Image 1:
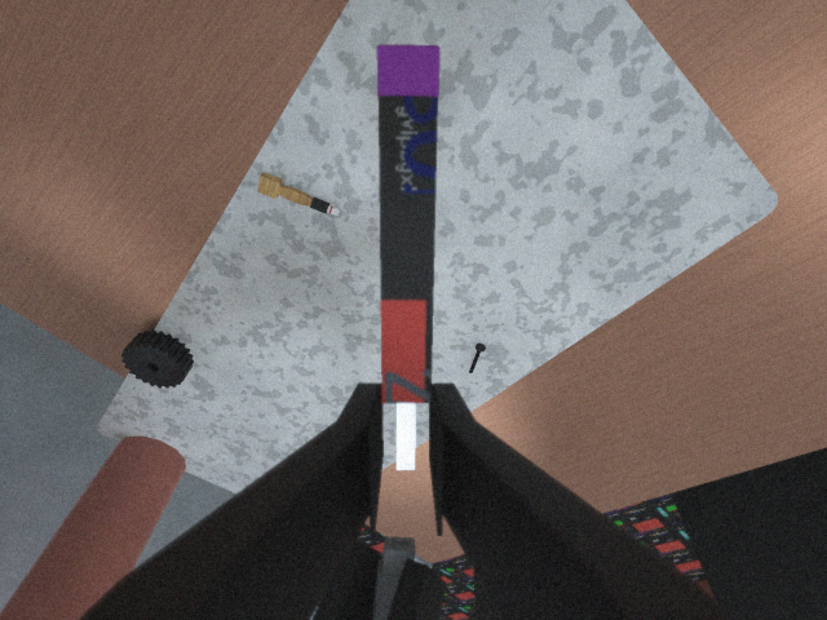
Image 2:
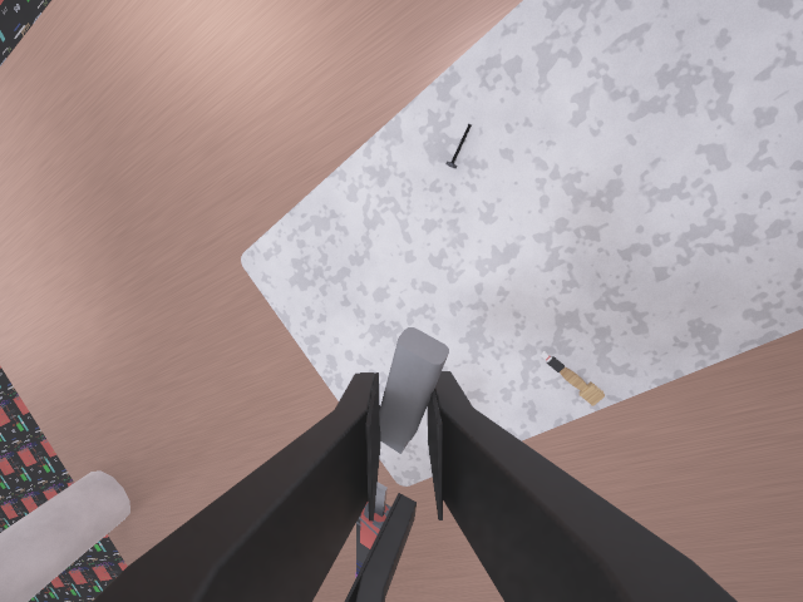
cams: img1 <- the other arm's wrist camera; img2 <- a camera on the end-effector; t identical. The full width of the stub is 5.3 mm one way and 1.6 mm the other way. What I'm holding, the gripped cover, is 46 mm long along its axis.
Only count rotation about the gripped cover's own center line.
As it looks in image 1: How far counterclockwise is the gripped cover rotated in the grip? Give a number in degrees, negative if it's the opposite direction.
31
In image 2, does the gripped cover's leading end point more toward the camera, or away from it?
away
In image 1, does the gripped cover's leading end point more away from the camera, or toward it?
toward
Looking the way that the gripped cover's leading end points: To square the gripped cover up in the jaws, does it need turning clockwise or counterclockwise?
counterclockwise
